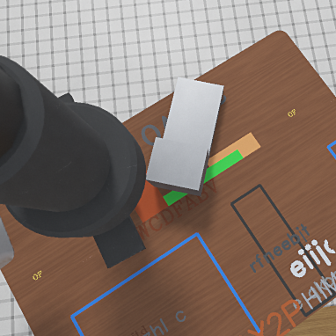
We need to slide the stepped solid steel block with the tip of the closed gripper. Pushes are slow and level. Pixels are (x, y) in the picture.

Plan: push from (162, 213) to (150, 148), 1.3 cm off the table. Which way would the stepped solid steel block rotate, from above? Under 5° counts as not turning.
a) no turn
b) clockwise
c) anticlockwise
b

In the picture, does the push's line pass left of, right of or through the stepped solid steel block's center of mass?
Left of it

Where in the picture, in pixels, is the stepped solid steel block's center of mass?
(185, 147)

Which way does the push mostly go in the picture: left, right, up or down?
up
